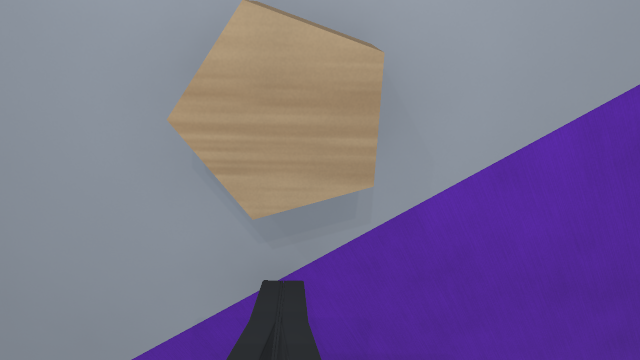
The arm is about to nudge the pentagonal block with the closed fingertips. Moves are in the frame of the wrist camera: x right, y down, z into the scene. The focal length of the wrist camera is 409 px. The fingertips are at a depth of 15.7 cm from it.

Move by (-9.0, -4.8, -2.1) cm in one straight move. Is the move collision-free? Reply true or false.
true

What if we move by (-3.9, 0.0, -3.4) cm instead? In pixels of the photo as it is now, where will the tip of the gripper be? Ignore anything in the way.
(143, 339)

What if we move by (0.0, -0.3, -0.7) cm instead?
(281, 301)
